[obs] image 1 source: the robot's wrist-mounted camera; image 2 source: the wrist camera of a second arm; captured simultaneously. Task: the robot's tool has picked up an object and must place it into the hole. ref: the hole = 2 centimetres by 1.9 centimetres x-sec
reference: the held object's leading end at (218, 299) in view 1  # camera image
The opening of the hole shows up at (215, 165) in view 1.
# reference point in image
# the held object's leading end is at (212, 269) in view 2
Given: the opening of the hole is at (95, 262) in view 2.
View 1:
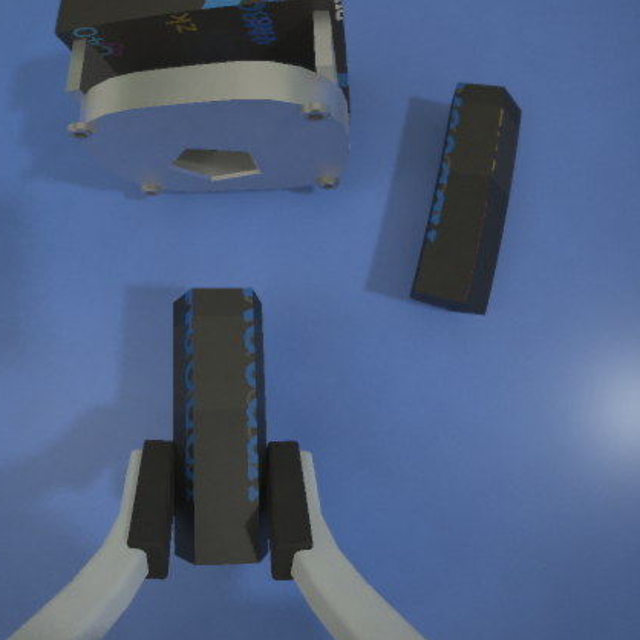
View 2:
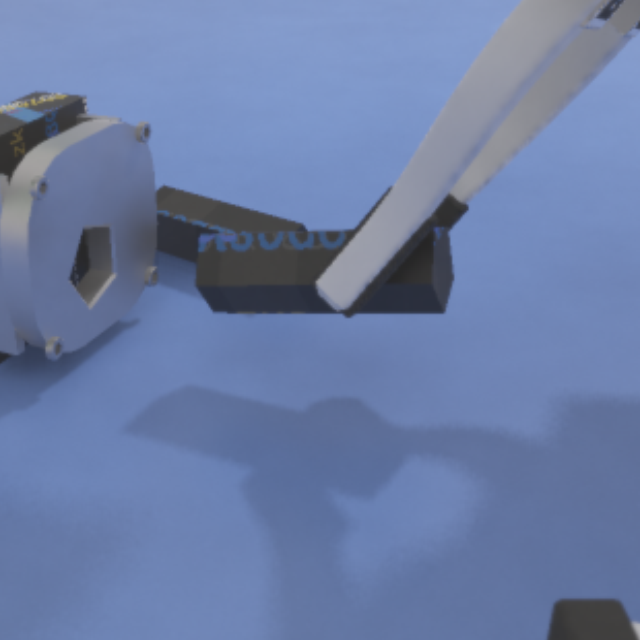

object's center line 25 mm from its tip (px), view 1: (221, 420)
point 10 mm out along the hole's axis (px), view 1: (213, 207)
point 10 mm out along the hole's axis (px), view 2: (130, 269)
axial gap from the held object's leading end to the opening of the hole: 30.5 mm
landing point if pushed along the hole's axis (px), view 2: (100, 249)
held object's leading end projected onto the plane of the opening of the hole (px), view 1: (223, 160)

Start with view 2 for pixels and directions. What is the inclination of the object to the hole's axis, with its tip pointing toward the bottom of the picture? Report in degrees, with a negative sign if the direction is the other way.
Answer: +10

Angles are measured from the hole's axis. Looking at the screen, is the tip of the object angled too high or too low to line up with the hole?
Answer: Too low

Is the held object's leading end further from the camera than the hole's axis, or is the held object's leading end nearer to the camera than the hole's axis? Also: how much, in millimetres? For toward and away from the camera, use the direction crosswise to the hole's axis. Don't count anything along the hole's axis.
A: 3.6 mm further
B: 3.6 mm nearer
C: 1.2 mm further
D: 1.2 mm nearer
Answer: C

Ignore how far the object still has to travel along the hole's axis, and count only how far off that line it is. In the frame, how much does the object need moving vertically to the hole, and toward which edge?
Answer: 3.3 mm, toward the bottom edge

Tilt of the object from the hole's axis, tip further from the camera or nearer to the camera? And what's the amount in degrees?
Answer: 1° nearer

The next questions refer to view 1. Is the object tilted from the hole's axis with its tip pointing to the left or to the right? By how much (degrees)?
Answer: 3° left

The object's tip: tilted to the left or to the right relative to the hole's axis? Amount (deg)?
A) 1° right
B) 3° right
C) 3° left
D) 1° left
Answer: C
